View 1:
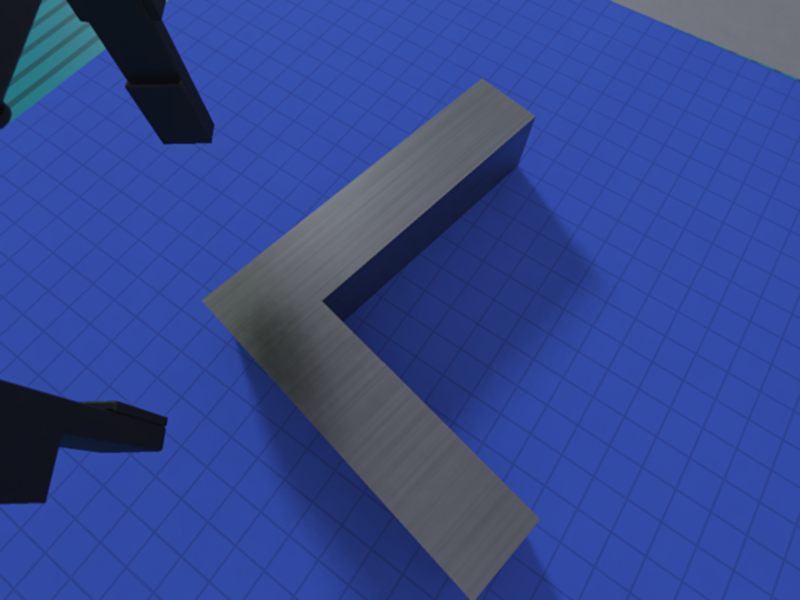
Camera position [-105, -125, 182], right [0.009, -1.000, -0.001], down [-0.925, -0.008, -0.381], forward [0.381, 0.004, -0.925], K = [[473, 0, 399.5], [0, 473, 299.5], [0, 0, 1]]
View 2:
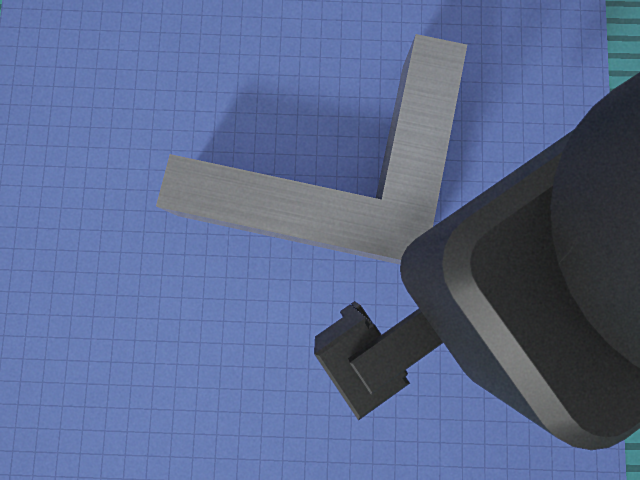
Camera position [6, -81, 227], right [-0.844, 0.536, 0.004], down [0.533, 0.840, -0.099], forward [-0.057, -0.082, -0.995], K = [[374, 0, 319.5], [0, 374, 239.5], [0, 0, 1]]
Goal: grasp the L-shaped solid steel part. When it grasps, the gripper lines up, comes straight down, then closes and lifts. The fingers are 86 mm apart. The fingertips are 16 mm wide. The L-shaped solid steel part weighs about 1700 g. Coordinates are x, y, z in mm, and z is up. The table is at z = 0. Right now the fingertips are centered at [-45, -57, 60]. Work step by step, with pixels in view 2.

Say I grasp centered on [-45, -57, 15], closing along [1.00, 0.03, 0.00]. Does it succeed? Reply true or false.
Open fingertips: [354, 307] and [478, 221]
Their height above the table: 15 mm
Way in: clear.
The fingers overlap it by 16 mm from their tips.
They meet a corner or a slope.
That's too steep for friction to hold.
Answer: false
